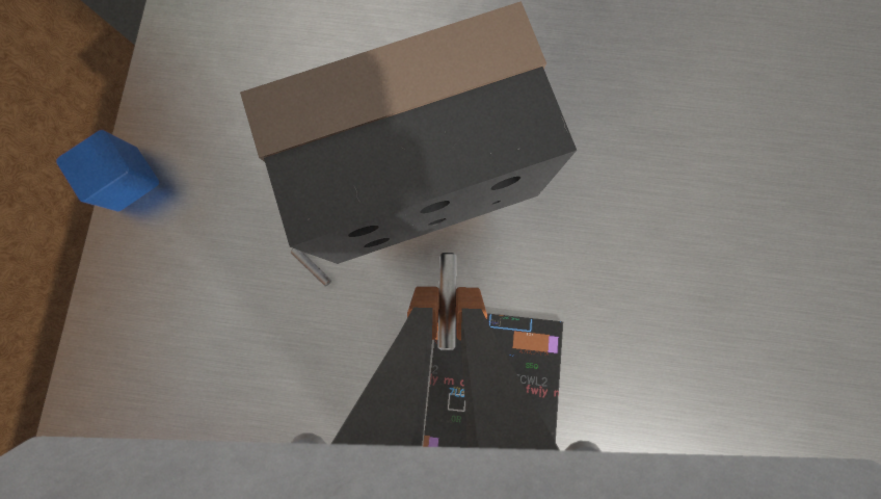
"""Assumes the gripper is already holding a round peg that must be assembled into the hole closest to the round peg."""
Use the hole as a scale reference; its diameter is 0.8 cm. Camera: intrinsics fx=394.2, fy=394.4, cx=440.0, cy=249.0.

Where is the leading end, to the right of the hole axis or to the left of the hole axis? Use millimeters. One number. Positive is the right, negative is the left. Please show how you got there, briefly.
Leading end at (448, 253), hole at (436, 222)
Gap along the axis ≈ 13.8 mm
Pushed straight in, it lands at (437, 222)
Its miss has a component of 0.5 px to the right
Scale that way ≈ 2.38 px/mm
Offset = 0.5 / 2.38 = 0.2 mm
Final answer: 0.2
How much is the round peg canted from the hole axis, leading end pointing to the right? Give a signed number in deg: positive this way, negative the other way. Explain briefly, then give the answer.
Leading end at (448, 253)
30 mm back along its center line: (446, 326)
If it were straight, that would be at (472, 322)
The difference has a component of 25.3 px to the left
At about 2.47 px/mm, that's 25.3 / 2.47 = 10.2 mm
Its back end leans asin(10.2 / 30) = 20° that way, so its leading end points to the right
Final answer: 20
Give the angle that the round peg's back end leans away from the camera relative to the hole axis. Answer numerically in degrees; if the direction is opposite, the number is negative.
-2
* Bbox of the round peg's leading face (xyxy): [441, 252, 454, 254]
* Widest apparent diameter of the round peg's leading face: 13 px
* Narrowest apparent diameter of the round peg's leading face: 2 px
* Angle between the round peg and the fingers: 72°
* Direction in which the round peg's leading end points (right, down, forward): [0.02, -0.99, 0.14]
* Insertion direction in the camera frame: [-0.32, -0.94, 0.13]
